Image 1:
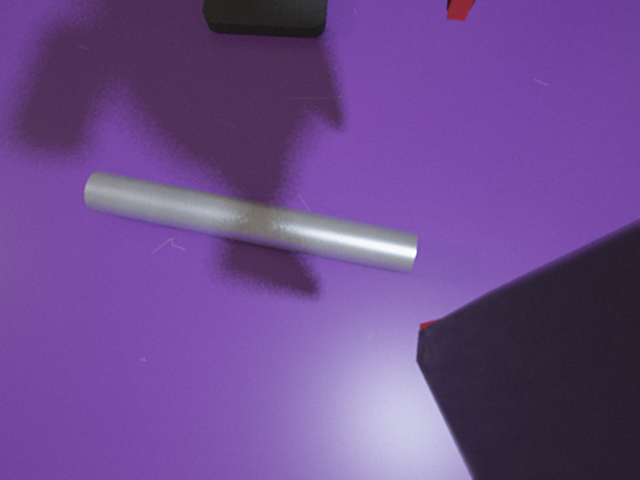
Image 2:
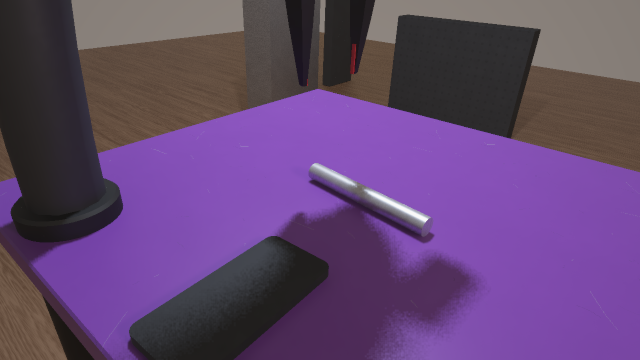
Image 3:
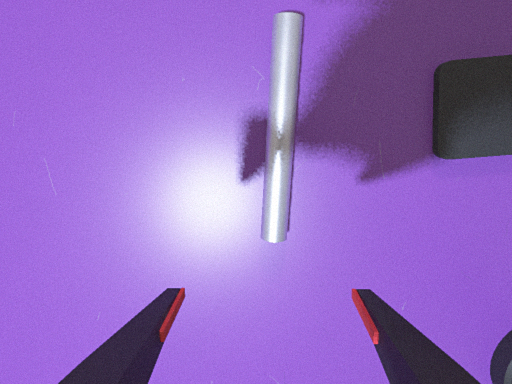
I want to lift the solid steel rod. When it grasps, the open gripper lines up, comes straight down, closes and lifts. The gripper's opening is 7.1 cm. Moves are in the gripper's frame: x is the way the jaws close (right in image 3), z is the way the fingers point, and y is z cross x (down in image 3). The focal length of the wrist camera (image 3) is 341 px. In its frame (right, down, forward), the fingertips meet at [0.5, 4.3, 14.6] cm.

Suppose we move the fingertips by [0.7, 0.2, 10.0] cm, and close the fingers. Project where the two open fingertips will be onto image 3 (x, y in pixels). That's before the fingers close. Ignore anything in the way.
[227, 226] and [326, 225]

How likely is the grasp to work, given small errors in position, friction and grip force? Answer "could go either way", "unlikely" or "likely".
unlikely
